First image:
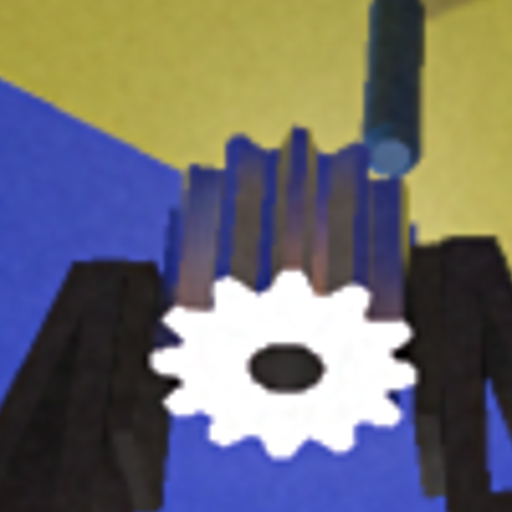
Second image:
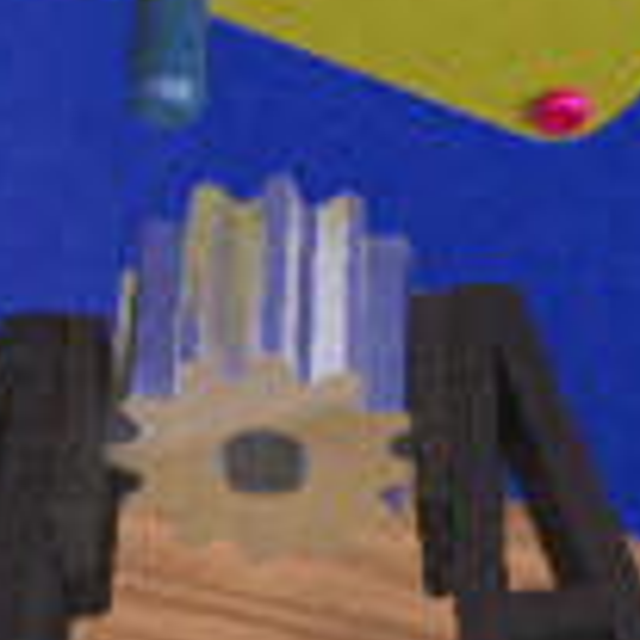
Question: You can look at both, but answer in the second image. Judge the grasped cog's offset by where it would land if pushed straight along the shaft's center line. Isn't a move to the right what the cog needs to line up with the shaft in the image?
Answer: No

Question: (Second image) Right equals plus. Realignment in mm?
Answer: -7.6 mm

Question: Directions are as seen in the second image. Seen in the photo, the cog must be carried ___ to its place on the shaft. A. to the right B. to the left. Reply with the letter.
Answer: B

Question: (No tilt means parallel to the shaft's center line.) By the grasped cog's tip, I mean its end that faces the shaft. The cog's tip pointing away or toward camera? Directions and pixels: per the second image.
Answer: away

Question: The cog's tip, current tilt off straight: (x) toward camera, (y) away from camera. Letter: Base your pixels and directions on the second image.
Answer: y

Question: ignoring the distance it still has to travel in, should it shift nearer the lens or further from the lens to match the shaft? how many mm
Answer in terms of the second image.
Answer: nearer the lens, 1.2 mm

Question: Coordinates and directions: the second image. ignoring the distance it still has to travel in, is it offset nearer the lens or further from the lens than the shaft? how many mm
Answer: further from the lens, 1.2 mm

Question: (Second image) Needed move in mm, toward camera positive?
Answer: 1.2 mm
